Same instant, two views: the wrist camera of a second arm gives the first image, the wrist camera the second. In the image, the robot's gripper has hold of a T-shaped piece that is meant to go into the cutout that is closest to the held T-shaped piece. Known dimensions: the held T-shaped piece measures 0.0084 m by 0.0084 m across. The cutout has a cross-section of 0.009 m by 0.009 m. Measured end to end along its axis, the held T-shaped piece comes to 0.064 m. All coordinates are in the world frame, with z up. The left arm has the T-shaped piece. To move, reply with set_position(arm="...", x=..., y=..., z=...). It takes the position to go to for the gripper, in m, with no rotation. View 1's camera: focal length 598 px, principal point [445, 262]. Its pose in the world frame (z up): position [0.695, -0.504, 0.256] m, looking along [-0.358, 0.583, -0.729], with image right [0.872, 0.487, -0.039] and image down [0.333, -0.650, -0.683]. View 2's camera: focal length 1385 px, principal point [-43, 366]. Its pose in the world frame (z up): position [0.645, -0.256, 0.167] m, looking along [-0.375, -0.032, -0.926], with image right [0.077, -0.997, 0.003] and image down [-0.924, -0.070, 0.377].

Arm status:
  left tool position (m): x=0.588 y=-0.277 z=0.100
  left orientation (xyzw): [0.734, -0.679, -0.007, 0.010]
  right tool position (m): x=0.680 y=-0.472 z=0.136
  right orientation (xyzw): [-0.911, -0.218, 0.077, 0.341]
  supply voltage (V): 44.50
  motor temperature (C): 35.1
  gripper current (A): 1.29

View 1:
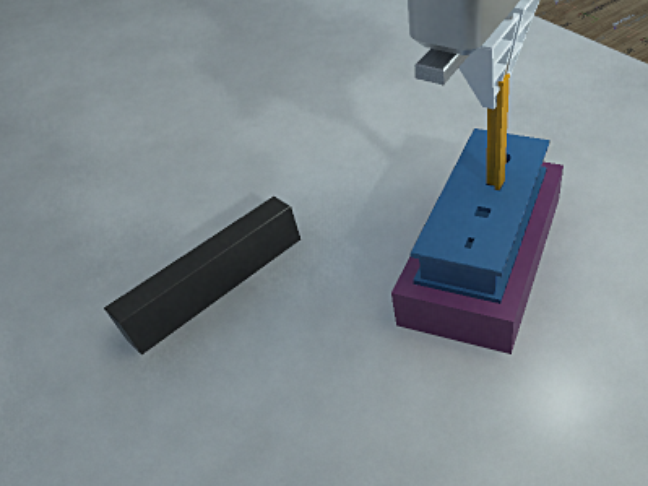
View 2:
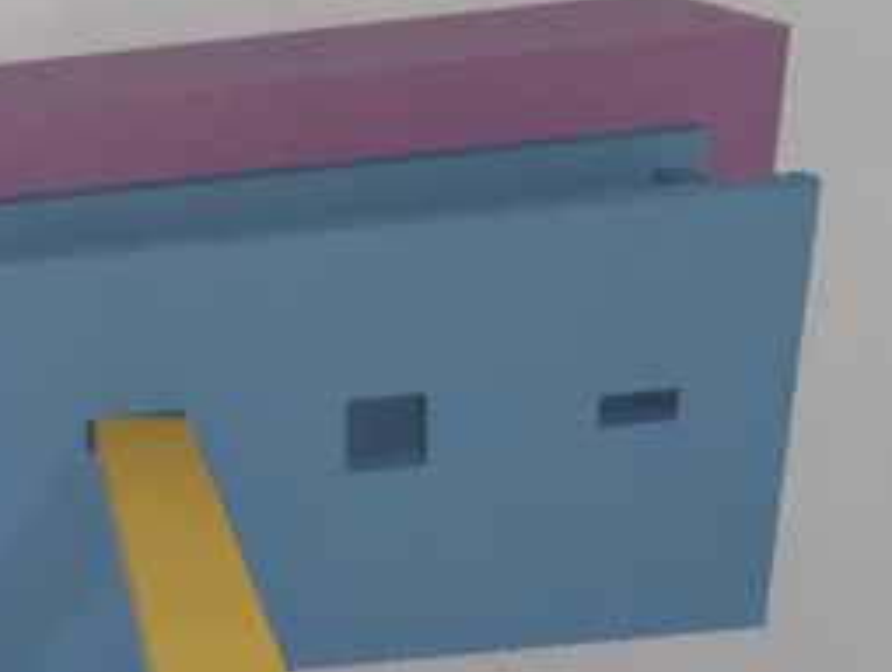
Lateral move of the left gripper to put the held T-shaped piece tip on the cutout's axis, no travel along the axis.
set_position(arm="left", x=0.588, y=-0.277, z=0.100)
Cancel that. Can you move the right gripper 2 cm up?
set_position(arm="right", x=0.680, y=-0.472, z=0.156)
